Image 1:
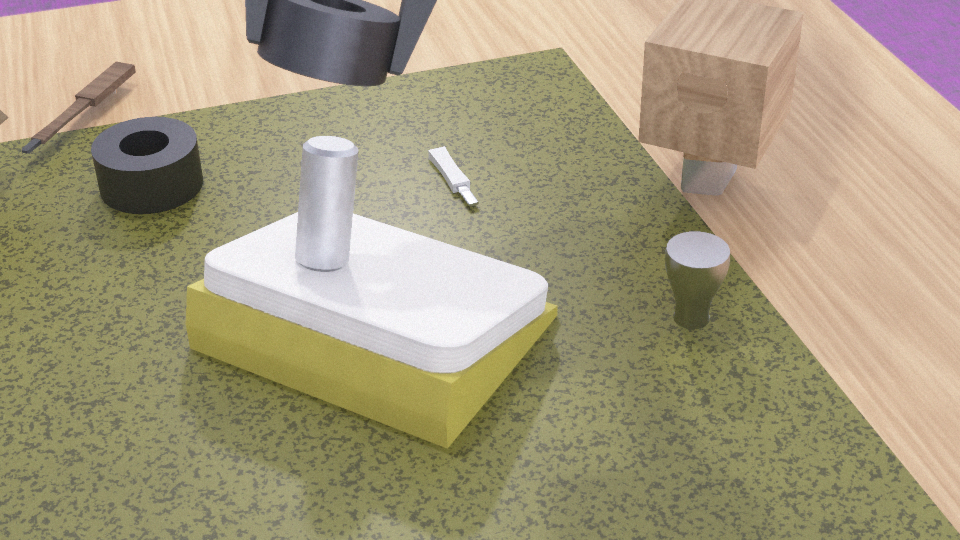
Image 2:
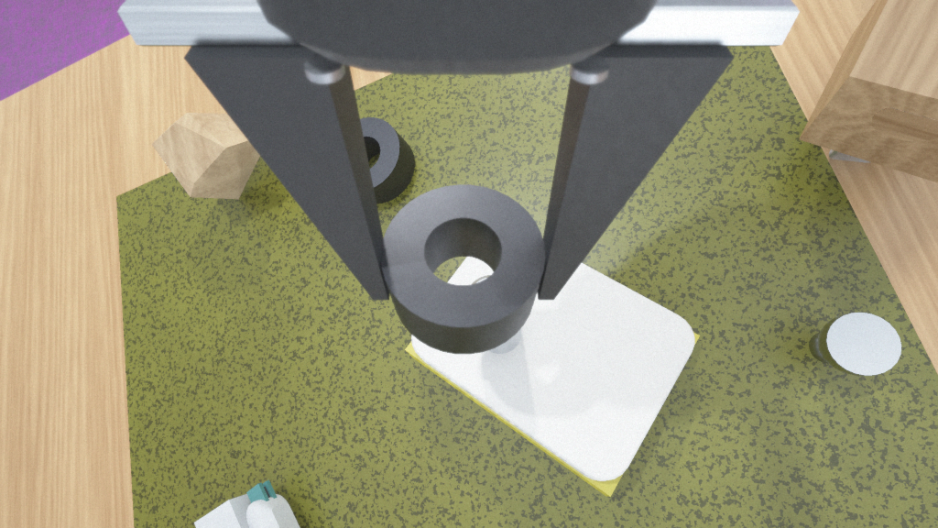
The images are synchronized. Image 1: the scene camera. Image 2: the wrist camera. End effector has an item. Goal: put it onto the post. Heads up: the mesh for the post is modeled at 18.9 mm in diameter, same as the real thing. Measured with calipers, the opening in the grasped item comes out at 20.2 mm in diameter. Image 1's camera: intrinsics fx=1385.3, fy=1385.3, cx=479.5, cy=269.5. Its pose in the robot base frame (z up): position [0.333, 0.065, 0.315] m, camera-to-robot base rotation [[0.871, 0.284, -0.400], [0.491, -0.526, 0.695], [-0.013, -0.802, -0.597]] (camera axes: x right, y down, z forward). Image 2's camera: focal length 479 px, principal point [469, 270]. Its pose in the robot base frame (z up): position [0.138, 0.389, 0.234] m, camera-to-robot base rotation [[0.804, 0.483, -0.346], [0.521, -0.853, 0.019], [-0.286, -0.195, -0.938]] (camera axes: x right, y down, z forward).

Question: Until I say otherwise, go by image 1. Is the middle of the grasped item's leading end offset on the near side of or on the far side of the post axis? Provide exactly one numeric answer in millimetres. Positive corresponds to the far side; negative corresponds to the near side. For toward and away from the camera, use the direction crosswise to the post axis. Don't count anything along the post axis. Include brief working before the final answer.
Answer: Image 1: leading end at [321, 66], post at [331, 143]
Image 2: leading end at [463, 285], post at [490, 297]
Let g be the gap along the axis, d the offset away from image 1's camera, and s the offset to the right in image 1
s ≈ -5.0 mm
In image 1 it looks 24.6 mm out along the axis: 0.95 g + 0.32 d = 24.6
In image 2 it looks 5.2 mm out along the axis: 0.38 g + 0.89 d - 0.25 s = 5.2
Solving: g = 28.5 mm, d = -7.7 mm
Final answer: -7.7
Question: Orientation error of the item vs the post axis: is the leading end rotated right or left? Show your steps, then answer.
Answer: Leading end at [321, 66]
20 mm back along its center line: [334, 6]
If it were straight, that would be at [326, 5]
The difference has a component of 8.5 px right
At about 3.15 px/mm, that's 8.5 / 3.15 = 2.7 mm
Its rear end leans asin(2.7 / 20) = 8° that way, so its leading end points left
Final answer: Left
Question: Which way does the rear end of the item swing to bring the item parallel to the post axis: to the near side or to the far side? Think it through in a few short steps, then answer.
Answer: Leading end at [321, 66]
20 mm back along its center line: [334, 6]
If it were straight, that would be at [326, 5]
The difference has a component of 0.9 px to the far side
At about 0.72 px/mm, that's 0.9 / 0.72 = 1.2 mm
Its rear end leans asin(1.2 / 20) = 3° that way, so its leading end points to the near side
Final answer: Near side
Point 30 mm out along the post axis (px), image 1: [337, 56]
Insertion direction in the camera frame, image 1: [-0.12, 0.91, 0.39]
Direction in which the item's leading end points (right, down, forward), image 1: [-0.24, 0.92, 0.31]
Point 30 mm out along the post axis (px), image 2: [480, 260]
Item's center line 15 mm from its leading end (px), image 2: [463, 261]
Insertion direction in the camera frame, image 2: [0.14, 0.41, 0.90]
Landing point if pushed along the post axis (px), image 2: [475, 317]
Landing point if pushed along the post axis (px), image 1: [315, 149]
